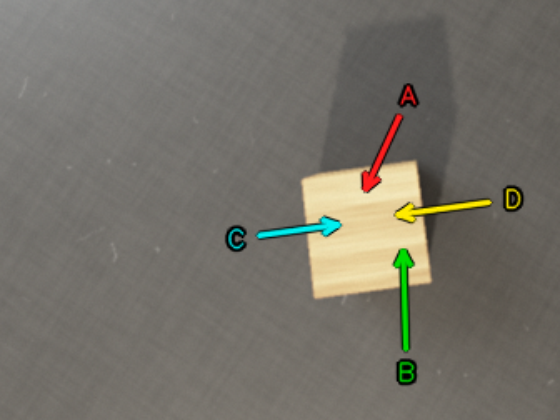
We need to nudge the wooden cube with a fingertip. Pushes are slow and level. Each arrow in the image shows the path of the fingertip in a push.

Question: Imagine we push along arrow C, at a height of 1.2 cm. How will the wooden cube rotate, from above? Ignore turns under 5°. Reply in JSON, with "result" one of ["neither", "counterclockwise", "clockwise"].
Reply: {"result": "neither"}

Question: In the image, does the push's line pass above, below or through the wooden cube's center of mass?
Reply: Through it

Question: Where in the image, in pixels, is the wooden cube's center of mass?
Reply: (369, 223)

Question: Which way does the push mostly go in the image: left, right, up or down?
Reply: right

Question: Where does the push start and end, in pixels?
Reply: From (259, 235) to (337, 224)
